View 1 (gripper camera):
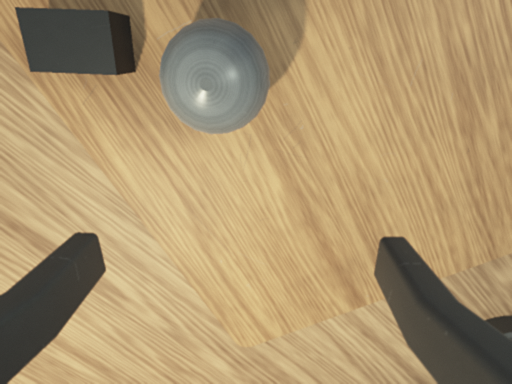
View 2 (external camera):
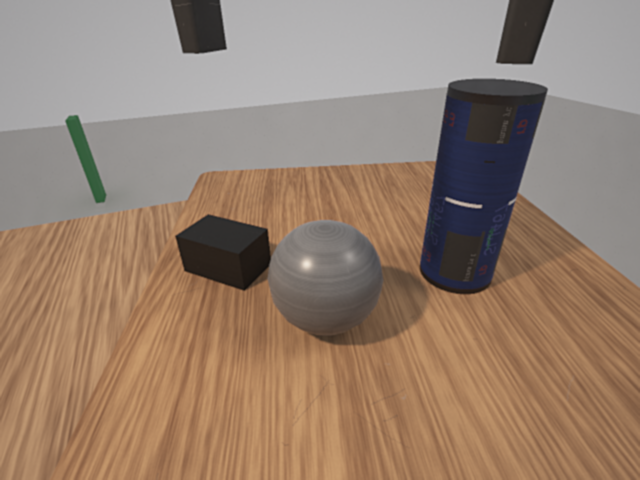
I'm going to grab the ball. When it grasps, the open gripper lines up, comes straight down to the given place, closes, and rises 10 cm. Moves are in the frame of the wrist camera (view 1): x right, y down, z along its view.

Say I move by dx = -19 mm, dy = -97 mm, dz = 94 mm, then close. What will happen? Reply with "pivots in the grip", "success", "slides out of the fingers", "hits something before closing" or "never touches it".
success

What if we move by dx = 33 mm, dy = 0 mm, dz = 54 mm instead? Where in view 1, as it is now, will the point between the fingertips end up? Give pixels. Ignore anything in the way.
(309, 234)

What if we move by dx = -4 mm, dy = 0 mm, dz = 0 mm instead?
(224, 255)

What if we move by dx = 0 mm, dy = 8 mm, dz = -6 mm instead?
(236, 283)

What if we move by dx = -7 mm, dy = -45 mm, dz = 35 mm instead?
(225, 139)

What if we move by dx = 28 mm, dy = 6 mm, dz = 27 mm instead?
(308, 256)

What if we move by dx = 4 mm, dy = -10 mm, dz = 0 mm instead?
(250, 224)

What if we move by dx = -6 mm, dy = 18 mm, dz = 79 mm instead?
(235, 259)

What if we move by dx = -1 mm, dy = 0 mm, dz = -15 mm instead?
(231, 266)
